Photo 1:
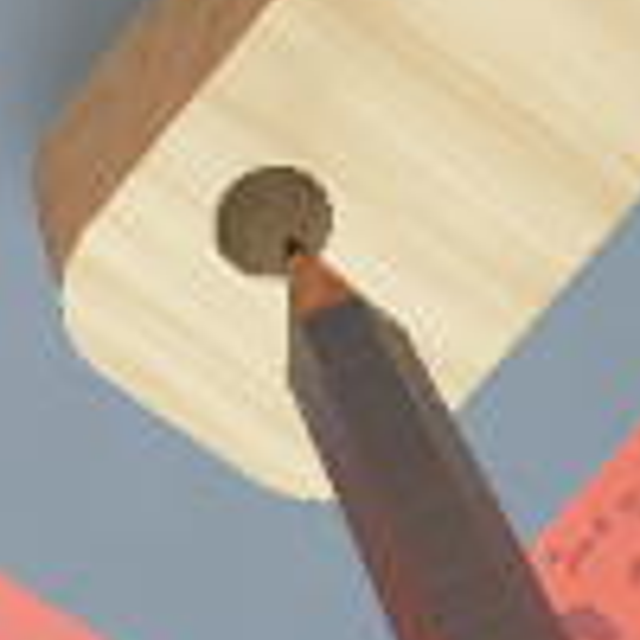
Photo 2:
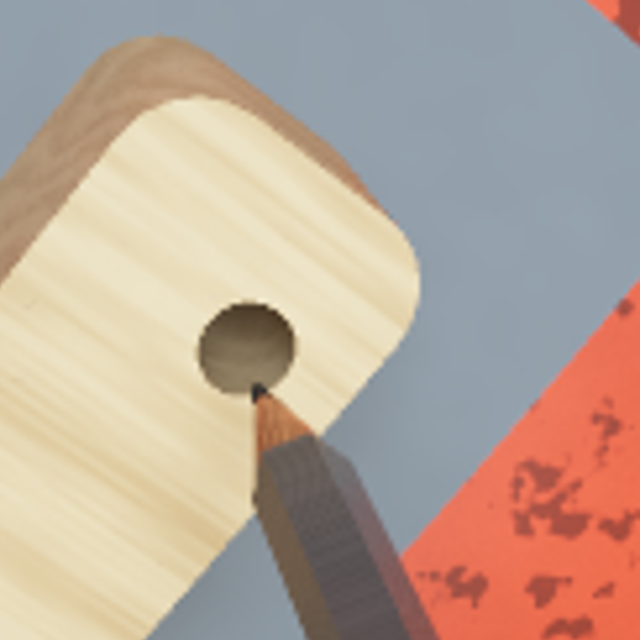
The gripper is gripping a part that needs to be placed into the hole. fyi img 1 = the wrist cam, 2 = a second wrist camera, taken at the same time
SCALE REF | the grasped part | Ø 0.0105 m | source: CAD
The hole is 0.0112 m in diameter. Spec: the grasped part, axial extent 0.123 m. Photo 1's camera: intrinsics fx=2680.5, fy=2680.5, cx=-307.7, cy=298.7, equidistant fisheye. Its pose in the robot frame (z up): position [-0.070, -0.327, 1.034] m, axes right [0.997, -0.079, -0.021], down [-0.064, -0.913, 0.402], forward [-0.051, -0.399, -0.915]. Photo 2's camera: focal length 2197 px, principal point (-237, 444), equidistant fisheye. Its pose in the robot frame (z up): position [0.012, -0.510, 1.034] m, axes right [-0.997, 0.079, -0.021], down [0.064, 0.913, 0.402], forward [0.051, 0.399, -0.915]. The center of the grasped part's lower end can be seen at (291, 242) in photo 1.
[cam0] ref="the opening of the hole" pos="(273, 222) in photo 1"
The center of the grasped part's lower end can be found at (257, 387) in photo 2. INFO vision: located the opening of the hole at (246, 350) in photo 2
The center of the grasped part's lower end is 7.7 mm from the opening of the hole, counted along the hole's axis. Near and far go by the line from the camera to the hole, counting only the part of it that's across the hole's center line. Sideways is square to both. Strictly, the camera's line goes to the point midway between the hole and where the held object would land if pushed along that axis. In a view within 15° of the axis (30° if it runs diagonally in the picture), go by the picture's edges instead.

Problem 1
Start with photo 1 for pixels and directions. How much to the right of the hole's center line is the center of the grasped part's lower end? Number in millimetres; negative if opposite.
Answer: 0.7

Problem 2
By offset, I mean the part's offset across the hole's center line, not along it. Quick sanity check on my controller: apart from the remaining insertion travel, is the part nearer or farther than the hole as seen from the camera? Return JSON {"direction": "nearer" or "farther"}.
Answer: {"direction": "nearer"}

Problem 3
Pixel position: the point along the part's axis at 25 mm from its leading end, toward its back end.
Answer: (348, 360)

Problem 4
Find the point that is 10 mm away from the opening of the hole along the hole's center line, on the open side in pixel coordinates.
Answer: (293, 266)

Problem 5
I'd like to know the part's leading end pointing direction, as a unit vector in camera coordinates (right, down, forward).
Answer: [0.02, -0.39, 0.92]

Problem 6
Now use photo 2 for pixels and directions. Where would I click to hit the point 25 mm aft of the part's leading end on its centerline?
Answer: (304, 488)

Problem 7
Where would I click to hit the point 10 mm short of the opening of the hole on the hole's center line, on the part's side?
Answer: (263, 384)

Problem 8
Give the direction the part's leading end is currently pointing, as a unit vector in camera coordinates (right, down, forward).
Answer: [0.02, -0.41, 0.91]

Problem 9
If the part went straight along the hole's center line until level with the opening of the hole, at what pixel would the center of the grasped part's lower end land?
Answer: (244, 360)

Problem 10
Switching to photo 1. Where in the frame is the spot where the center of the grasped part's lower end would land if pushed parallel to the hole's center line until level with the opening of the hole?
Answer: (275, 210)

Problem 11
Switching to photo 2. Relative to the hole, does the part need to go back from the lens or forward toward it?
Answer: Forward toward the lens, 1.0 mm.

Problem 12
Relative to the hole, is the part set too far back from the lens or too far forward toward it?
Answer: Too far back from the lens, 1.0 mm.

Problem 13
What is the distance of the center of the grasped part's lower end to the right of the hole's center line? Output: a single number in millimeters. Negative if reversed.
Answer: -0.7
